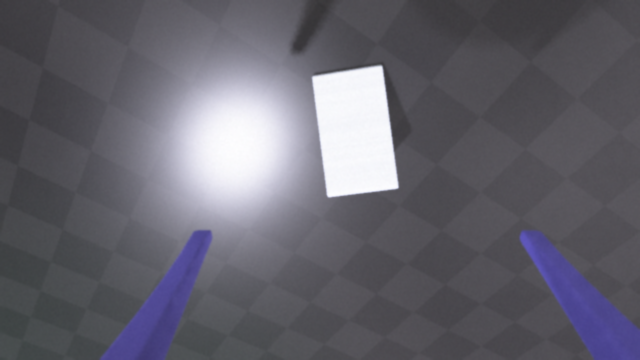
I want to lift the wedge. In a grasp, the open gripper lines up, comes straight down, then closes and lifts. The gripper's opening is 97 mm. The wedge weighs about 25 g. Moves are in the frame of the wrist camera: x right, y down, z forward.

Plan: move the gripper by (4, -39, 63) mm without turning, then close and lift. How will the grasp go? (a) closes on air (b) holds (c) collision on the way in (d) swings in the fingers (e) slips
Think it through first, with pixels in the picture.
Open fingertips: (258, 135) and (458, 133)
Their height above the table: 9 mm
Way in: clear.
The fingers overlap it by 15 mm from their tips.
Width at the pads: 32 mm
Once gripped, the pads press on it about 10° from head-on.
Weight: about 25 g
Center of mass: (355, 139), 2 mm horizontally from the middle of where it's gripped
The pads can hold that.
Answer: b

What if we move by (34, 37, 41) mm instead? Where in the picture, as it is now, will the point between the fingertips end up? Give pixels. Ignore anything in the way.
(432, 307)

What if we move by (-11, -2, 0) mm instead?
(328, 227)

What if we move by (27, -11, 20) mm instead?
(431, 196)

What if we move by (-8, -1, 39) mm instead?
(334, 217)
